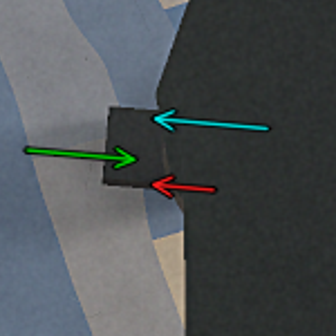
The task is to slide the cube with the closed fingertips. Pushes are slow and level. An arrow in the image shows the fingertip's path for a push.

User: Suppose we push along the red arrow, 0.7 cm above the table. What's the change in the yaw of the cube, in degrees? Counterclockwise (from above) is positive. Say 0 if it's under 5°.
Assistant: -23
